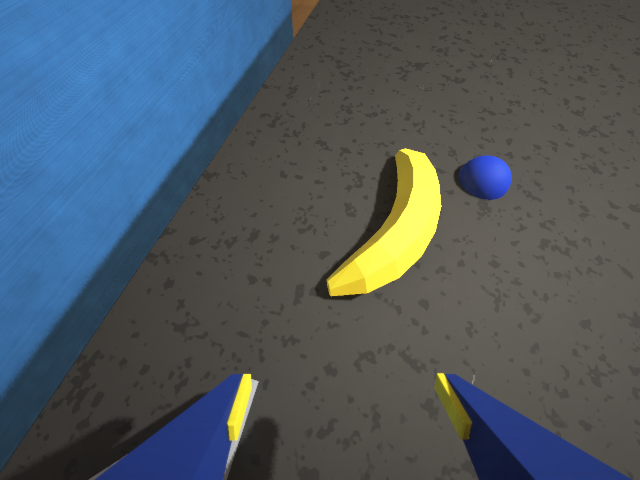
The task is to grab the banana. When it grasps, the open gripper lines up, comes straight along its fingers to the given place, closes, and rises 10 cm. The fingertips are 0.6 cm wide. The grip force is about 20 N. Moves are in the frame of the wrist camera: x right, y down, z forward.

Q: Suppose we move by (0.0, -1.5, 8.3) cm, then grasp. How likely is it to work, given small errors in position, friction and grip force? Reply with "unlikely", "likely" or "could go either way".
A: unlikely
